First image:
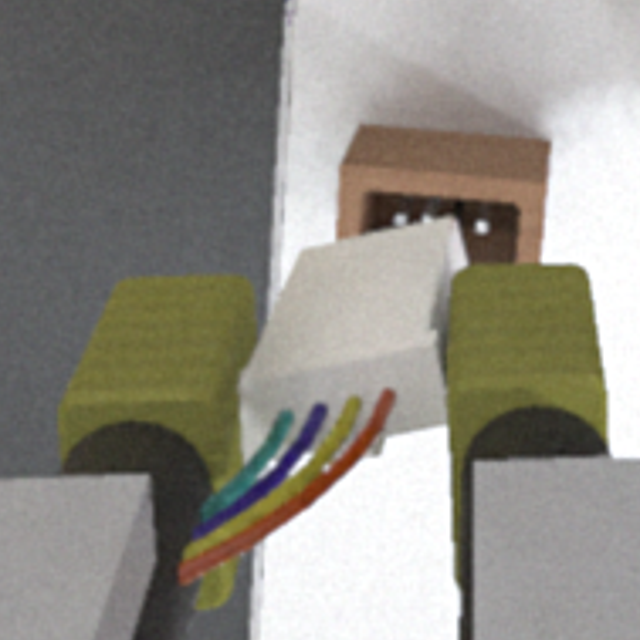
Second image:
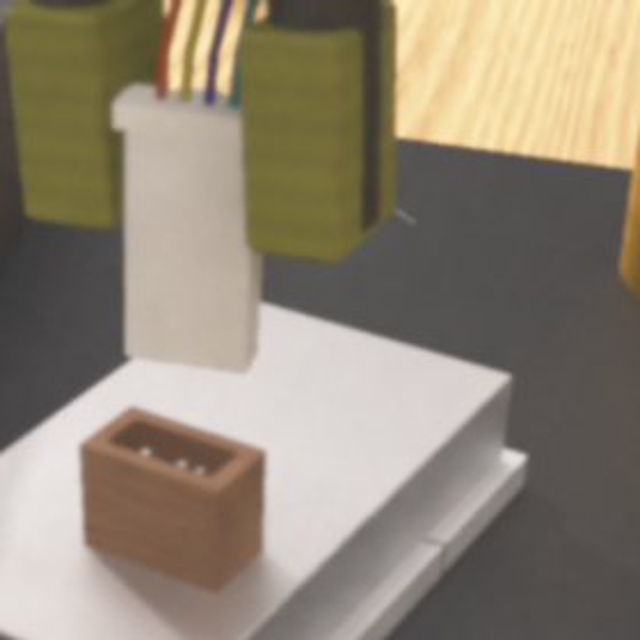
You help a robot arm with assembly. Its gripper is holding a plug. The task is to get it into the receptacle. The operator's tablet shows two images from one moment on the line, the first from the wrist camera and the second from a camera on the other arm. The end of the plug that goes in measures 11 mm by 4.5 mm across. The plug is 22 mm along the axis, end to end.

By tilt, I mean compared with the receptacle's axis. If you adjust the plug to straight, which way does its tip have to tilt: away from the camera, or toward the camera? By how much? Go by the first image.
Away from the camera, 2 degrees
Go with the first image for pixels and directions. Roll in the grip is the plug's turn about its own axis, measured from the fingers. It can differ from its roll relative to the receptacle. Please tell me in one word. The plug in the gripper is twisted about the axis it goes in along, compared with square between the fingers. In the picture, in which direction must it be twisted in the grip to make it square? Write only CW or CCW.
CW
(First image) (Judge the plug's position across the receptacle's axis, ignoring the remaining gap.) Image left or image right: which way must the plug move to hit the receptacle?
Image right
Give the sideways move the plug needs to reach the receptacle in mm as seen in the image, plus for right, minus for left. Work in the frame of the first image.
+3 mm
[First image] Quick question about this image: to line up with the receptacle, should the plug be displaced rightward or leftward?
It should be displaced rightward.
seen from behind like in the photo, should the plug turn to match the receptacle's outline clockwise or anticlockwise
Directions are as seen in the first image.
clockwise
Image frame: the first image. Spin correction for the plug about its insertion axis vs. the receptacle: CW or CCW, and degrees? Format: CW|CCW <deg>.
CW 18
